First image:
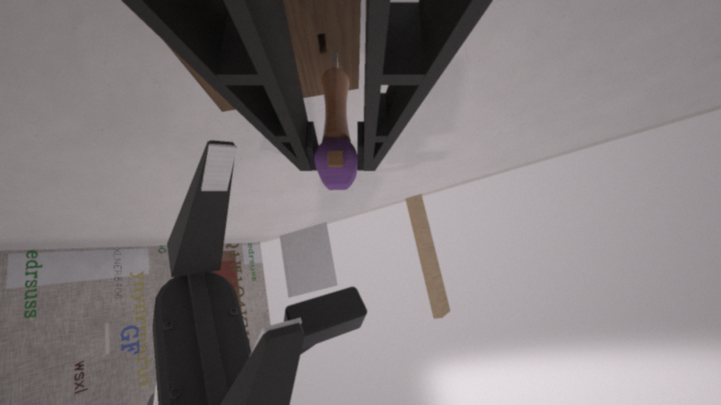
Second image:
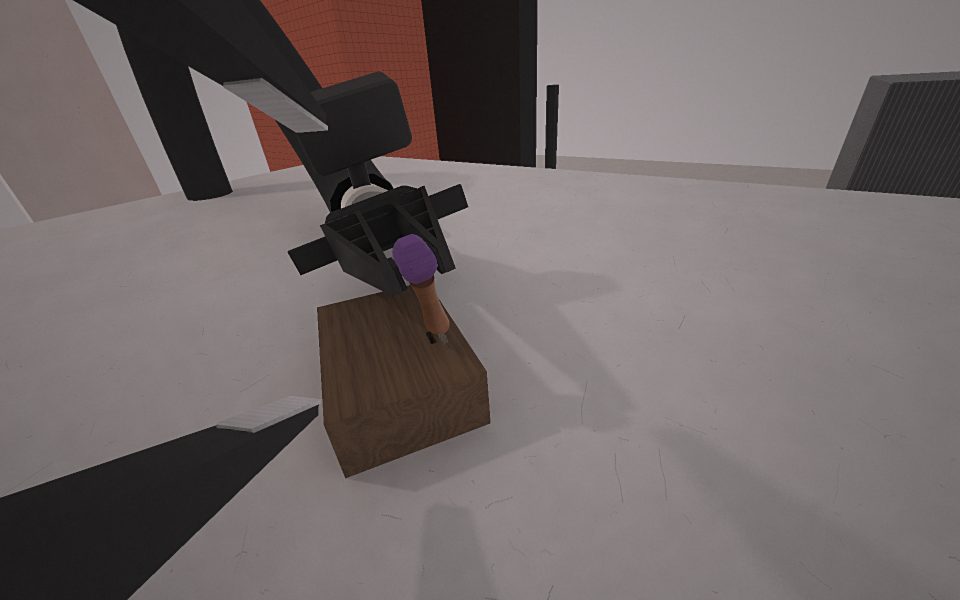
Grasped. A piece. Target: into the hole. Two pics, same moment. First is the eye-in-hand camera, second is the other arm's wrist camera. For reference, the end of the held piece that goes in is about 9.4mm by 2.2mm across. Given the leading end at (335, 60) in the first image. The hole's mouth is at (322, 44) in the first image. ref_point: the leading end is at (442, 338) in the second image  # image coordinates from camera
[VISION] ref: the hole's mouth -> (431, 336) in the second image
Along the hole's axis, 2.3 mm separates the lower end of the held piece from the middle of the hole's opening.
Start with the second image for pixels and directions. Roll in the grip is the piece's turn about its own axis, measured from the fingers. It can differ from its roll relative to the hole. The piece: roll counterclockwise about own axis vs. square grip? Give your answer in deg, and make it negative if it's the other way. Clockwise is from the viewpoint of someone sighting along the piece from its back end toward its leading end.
-1.0
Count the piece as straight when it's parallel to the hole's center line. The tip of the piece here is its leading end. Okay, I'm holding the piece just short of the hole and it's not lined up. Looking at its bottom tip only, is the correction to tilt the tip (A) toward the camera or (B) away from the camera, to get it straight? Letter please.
A
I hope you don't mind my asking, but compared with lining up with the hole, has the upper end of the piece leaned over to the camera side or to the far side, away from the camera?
Camera side
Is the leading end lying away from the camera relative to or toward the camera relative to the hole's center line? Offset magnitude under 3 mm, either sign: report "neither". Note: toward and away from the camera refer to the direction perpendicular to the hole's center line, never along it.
Toward
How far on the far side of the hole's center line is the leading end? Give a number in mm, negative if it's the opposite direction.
-6
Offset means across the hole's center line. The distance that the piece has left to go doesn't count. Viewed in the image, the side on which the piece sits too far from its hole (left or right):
Right
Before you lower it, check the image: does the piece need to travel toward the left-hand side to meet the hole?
Yes
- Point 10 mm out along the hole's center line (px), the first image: (327, 69)
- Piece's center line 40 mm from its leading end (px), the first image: (337, 164)
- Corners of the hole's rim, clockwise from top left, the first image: (317, 35), (325, 33), (327, 53), (320, 54)
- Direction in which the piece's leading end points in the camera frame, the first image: [-0.03, -0.98, 0.21]
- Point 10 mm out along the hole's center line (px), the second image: (428, 318)
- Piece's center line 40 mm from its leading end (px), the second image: (414, 258)
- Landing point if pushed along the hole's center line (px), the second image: (442, 342)
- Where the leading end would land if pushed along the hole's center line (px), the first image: (333, 54)
